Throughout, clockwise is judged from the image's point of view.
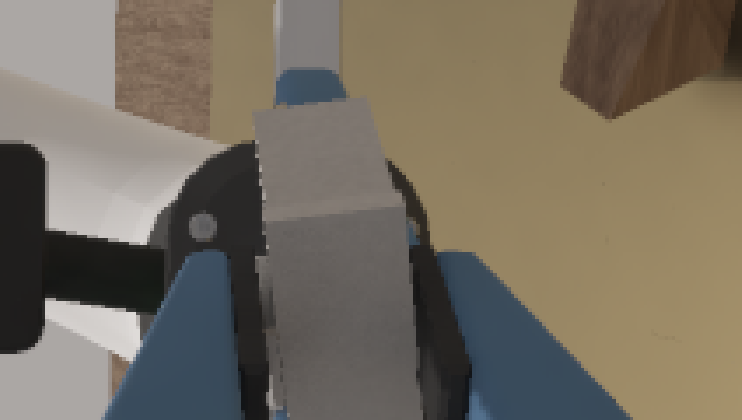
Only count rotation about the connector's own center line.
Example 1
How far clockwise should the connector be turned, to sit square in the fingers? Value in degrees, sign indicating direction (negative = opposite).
+8
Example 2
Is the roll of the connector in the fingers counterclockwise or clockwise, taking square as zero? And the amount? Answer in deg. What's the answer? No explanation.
8° counterclockwise
